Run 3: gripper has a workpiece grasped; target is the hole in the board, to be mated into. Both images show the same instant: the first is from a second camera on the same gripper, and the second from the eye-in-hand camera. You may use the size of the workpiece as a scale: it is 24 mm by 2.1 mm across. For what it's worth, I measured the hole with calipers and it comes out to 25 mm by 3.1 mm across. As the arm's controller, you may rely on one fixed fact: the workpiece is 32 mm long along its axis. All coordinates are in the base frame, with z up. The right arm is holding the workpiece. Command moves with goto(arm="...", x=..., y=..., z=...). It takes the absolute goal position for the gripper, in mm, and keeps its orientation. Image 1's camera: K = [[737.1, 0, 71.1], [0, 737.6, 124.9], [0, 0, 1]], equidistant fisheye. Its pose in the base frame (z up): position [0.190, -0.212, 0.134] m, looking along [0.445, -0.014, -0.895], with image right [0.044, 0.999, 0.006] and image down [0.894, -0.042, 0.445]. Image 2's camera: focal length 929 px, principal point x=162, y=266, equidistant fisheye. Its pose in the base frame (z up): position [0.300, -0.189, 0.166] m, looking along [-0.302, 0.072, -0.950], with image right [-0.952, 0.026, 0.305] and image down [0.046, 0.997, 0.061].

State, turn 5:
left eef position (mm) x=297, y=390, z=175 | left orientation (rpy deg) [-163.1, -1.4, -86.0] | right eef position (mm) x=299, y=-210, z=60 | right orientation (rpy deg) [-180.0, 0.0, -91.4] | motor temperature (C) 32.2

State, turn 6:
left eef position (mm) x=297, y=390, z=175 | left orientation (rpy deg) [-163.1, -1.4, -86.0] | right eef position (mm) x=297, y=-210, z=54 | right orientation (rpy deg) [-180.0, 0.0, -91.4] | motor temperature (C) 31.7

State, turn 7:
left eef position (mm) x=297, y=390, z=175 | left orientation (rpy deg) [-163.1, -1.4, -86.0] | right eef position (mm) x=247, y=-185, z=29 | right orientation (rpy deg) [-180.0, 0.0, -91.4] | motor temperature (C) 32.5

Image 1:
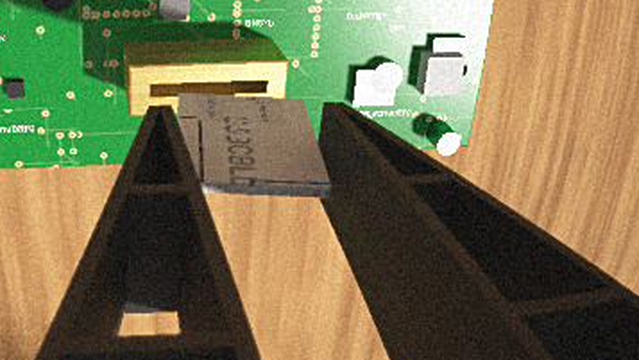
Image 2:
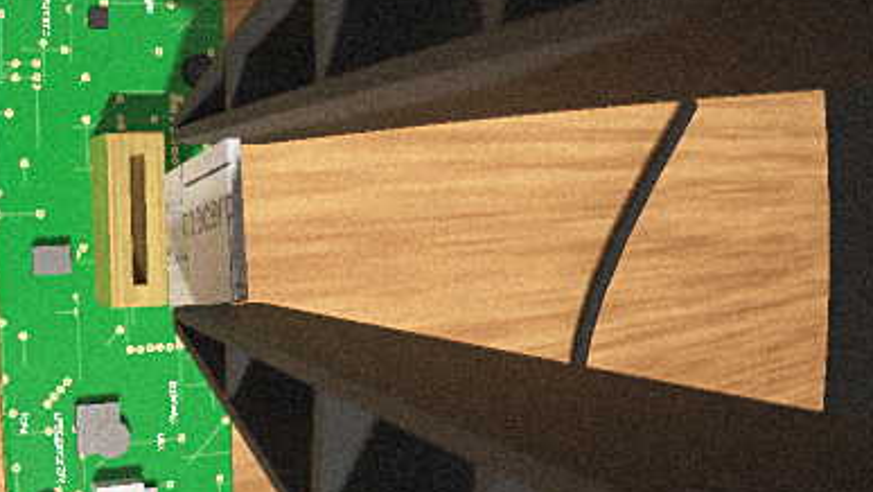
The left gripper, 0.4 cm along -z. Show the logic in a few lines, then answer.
Now at x=297, y=390, z=175
Move by x=0, y=0, z=-4
x: 297 + 0 = 297
y: 390 + 0 = 390
z: 175 - 4 = 171
=> goto(arm="left", x=297, y=390, z=171)
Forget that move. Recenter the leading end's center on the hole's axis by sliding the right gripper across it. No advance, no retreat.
goto(arm="right", x=250, y=-189, z=29)
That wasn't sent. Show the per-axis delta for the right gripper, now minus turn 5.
x=-52, y=25, z=-31
